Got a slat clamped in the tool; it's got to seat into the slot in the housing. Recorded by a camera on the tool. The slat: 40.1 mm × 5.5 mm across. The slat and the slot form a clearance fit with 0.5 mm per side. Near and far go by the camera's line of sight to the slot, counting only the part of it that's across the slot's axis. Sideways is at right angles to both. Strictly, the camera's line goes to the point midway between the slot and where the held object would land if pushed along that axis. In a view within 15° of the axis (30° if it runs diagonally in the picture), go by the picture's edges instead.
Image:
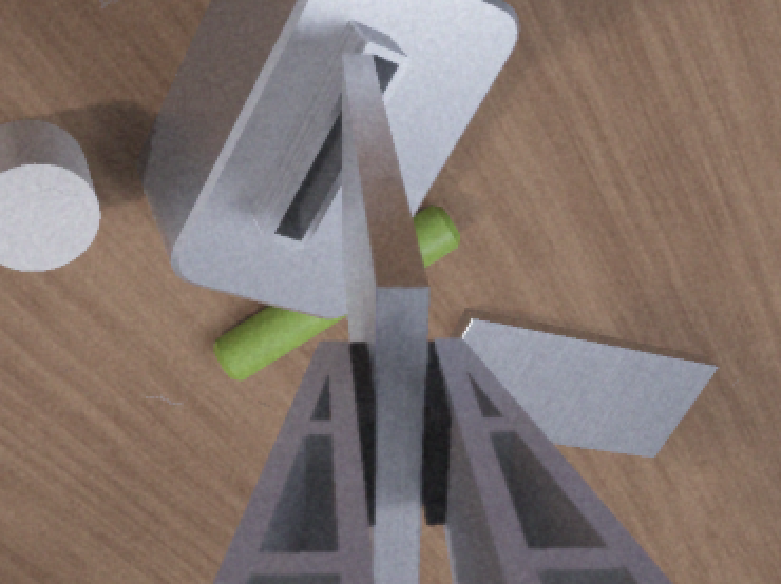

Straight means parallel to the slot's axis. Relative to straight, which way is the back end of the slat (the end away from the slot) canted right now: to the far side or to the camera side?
Camera side
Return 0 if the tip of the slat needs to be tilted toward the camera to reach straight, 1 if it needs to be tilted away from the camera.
0
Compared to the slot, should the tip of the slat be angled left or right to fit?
Left.
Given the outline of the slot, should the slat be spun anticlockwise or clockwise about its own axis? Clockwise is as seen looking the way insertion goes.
clockwise
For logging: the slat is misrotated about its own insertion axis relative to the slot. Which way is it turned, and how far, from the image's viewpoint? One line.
counterclockwise 27 degrees
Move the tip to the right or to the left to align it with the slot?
left
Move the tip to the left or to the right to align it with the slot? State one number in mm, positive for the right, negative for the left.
-3
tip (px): (356, 157)
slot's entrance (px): (335, 151)
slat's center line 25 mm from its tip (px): (363, 205)
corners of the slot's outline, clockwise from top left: (372, 53), (399, 64), (301, 241), (274, 233)
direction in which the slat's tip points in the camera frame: [-0.01, -0.43, 0.90]
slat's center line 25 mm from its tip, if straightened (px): (403, 226)
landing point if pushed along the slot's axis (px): (348, 146)
